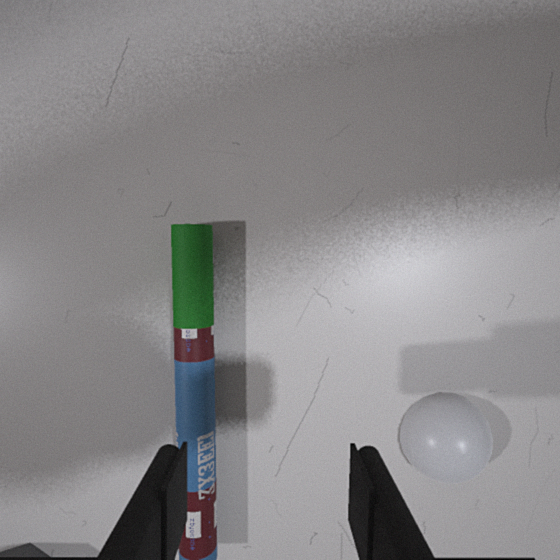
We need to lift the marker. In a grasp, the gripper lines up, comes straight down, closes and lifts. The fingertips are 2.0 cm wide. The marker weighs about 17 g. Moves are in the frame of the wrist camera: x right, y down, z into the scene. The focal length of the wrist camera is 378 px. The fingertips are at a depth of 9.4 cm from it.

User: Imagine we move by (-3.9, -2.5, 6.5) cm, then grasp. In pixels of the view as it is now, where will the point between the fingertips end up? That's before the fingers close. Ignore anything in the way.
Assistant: (181, 338)

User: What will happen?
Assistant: It's held firmly, and lifts cleanly.

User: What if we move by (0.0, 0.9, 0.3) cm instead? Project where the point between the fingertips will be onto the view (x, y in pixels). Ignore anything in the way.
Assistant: (269, 509)

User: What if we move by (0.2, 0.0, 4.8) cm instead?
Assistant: (278, 412)
